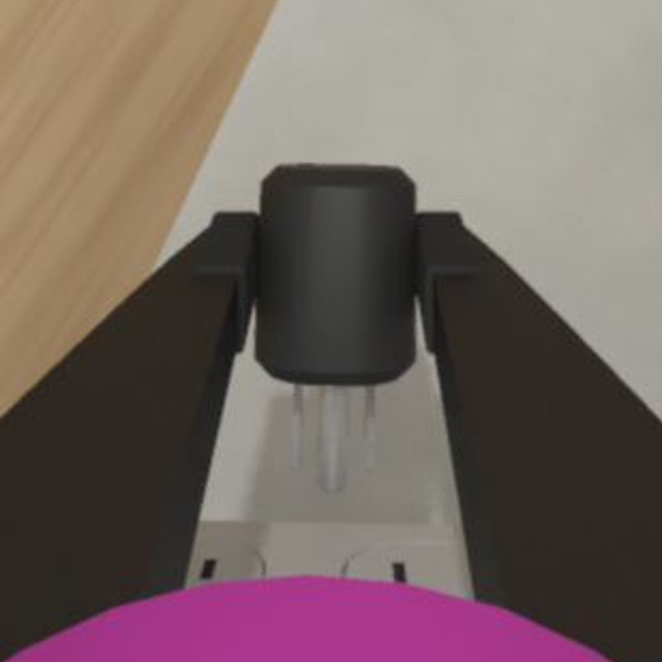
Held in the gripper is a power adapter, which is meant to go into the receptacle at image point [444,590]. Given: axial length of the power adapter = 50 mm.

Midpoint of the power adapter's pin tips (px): (332, 475)
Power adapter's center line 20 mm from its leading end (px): (335, 346)
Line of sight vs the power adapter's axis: 71.8 degrees
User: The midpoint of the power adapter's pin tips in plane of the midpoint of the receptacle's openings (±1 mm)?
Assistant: No
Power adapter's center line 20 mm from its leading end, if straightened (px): (335, 346)
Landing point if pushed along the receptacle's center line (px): (331, 530)
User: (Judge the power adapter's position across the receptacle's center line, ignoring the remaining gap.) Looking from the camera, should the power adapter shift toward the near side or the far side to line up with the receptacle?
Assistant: Near side
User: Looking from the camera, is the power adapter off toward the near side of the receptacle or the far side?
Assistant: Far side
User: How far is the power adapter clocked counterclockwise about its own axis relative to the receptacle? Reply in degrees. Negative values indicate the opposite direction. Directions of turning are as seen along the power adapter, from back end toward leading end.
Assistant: 0.0
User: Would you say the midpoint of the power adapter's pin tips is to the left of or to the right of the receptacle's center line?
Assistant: Left
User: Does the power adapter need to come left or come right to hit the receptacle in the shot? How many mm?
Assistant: Right, 18 mm
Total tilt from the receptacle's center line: 0.0 degrees
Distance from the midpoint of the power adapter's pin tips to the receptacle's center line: 26 mm
